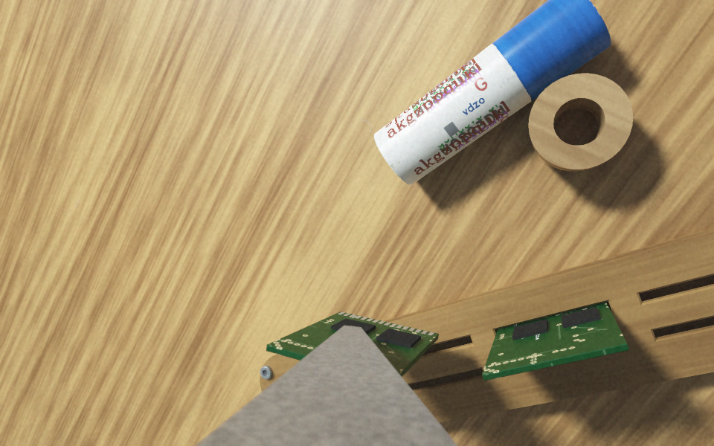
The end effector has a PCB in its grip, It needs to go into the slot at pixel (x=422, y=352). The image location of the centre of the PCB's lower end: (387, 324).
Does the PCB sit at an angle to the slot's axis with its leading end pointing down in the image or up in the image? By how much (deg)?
3° down
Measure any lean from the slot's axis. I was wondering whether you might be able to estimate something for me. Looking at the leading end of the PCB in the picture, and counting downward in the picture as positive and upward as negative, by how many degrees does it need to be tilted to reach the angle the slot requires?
-3°
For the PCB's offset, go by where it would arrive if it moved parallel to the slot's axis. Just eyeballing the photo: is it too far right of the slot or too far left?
It's too far left.
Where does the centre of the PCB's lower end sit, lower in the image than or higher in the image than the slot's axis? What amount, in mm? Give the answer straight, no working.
12.3 mm higher
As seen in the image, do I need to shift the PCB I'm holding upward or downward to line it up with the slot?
downward
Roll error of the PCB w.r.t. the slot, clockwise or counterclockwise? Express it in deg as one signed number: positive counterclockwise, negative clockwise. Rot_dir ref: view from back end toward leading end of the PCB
-27
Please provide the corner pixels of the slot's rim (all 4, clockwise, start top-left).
(376, 359), (469, 336), (472, 344), (379, 367)
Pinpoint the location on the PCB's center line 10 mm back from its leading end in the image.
(376, 331)
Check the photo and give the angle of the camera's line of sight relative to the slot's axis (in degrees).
23
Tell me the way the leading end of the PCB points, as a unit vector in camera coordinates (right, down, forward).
[0.38, -0.02, 0.92]
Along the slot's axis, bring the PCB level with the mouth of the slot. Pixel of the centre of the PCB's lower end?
(399, 314)
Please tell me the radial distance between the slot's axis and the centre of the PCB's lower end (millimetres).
14.9
